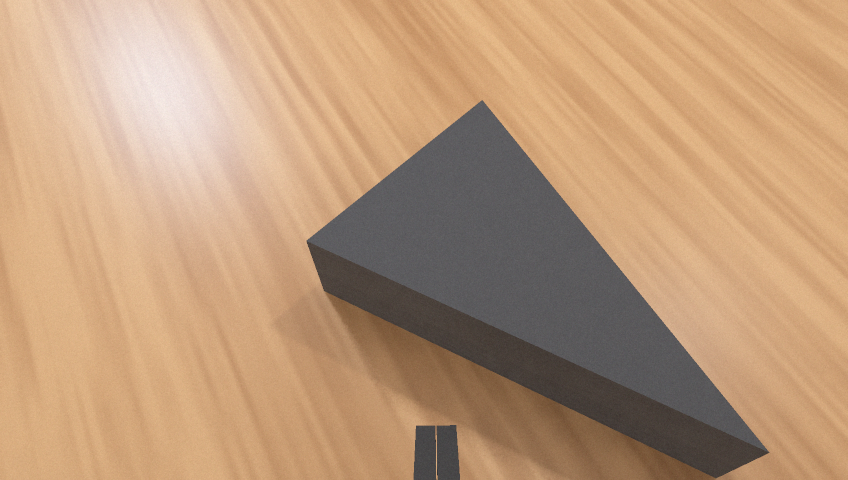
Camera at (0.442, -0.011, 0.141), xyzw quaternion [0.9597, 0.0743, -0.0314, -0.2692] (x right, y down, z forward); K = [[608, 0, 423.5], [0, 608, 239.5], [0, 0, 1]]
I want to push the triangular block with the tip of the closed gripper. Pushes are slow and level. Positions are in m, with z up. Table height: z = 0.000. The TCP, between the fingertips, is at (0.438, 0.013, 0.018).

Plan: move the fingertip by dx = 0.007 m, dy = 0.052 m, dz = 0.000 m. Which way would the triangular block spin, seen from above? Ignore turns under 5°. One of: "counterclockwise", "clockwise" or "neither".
neither

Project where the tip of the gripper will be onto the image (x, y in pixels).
(499, 244)

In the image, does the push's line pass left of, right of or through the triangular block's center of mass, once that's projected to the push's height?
Through it

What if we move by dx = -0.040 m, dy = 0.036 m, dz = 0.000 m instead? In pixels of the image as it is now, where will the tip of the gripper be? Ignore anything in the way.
(286, 278)
